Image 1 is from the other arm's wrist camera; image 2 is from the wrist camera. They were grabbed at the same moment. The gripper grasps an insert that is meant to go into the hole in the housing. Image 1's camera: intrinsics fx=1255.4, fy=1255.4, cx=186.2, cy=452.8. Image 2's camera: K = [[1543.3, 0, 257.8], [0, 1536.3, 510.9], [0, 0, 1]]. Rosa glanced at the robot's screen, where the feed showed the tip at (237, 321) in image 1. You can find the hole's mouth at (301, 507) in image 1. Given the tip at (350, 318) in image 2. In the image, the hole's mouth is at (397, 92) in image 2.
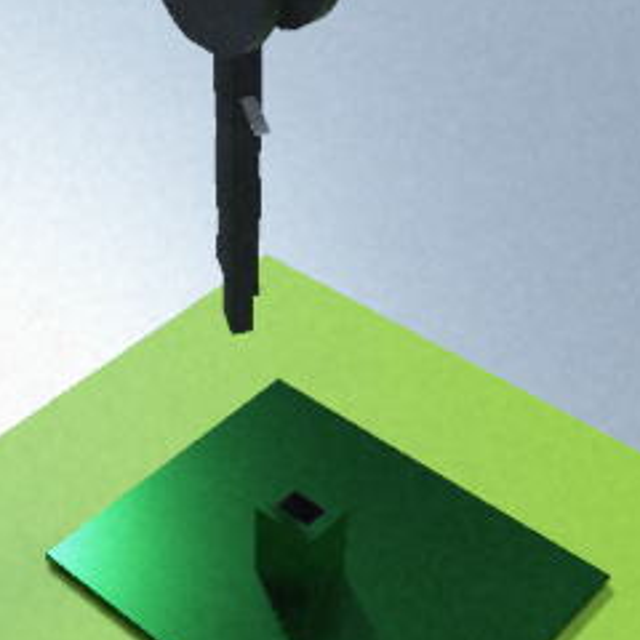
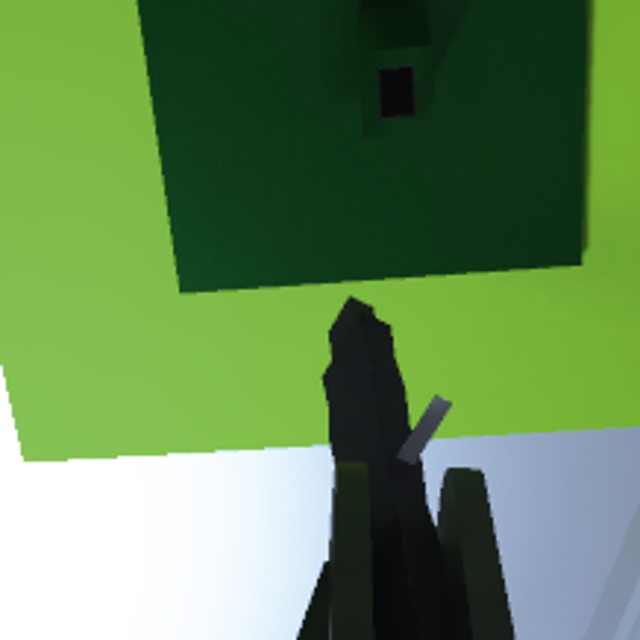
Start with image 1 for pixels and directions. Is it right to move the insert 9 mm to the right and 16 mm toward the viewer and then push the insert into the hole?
Not yet. Tilt the insert's tail end 6.4° away from the viewer, pivoting on its tip. Turn it 32.6° anticlockwise, as seen from its tail end. Then make that move, and slide it straight in.
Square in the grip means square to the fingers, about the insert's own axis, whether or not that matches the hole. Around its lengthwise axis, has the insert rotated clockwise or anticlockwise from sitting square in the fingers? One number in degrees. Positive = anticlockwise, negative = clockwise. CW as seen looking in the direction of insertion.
-25.5
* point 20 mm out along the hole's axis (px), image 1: (304, 397)
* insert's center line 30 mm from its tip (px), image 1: (237, 135)
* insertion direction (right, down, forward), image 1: [0.04, 0.70, 0.71]
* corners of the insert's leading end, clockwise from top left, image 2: (349, 294), (373, 305), (351, 342), (327, 331)
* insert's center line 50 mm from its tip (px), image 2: (394, 577)
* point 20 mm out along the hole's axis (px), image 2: (402, 167)
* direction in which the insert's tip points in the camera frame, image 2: [-0.02, -0.51, 0.86]
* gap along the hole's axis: 19 mm
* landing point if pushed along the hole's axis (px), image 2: (350, 240)
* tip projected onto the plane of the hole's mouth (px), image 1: (239, 424)
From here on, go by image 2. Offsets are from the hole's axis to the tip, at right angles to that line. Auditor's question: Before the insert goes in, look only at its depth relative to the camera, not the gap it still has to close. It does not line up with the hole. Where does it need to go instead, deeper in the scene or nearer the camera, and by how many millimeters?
Nearer the camera, 17 mm
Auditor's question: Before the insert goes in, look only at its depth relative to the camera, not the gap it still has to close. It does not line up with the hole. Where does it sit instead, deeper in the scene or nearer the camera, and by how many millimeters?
Deeper in the scene, 17 mm
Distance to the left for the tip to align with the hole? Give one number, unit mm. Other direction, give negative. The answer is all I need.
-6
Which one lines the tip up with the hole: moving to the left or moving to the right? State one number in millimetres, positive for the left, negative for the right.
-6
